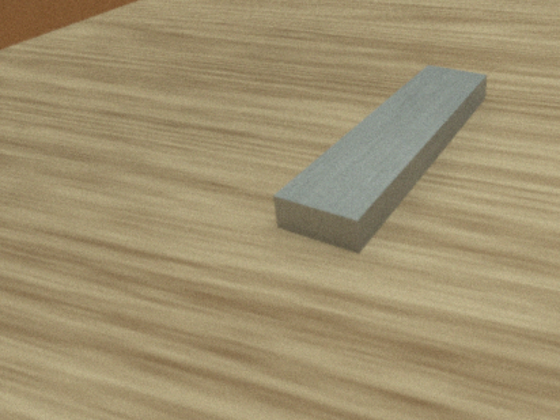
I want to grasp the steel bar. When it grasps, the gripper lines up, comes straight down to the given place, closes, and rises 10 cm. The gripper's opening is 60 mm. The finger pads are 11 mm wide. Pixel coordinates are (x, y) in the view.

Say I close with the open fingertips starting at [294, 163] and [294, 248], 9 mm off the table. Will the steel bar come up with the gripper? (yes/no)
no
